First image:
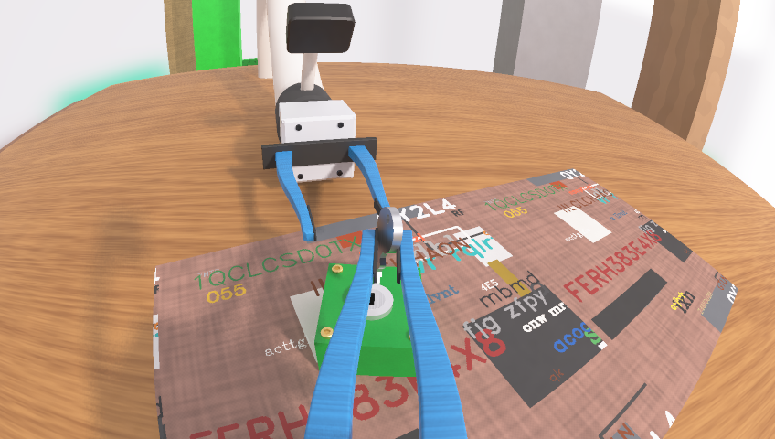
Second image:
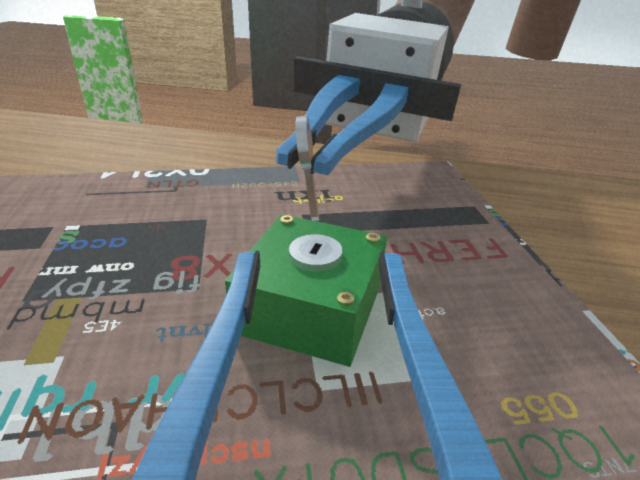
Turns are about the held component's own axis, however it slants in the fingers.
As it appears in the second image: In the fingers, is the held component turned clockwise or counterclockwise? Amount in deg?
Counterclockwise, 17°

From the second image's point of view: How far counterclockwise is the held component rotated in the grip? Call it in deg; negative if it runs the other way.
17

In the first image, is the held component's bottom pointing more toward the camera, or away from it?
Away

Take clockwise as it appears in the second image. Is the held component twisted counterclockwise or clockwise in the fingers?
Counterclockwise

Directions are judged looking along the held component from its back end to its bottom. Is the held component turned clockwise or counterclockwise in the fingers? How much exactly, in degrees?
Counterclockwise, 17°
